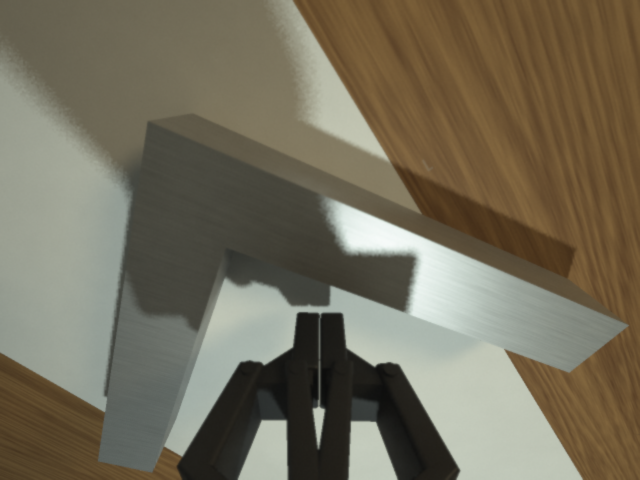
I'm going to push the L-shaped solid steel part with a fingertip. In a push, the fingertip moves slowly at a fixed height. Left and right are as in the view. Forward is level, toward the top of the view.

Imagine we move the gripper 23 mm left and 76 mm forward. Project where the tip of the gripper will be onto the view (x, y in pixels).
(239, 140)

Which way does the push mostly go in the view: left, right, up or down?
up

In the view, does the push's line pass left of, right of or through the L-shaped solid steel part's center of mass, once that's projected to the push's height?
Right of it

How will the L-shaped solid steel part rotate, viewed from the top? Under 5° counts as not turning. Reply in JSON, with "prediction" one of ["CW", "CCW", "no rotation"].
{"prediction": "CCW"}

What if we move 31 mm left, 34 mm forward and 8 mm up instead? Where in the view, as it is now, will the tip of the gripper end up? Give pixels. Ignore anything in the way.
(228, 273)
